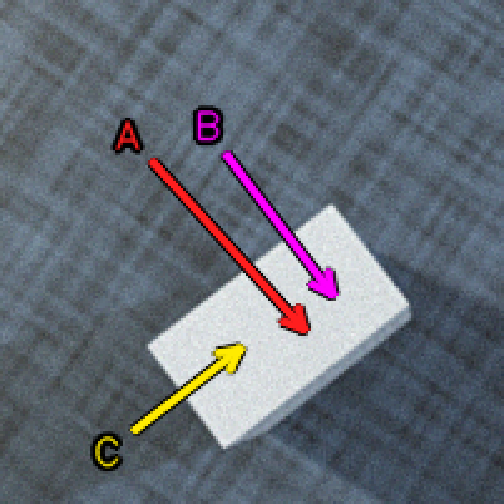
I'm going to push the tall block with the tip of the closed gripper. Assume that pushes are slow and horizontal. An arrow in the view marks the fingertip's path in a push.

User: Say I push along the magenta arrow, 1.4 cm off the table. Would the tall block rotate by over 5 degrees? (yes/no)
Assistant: yes
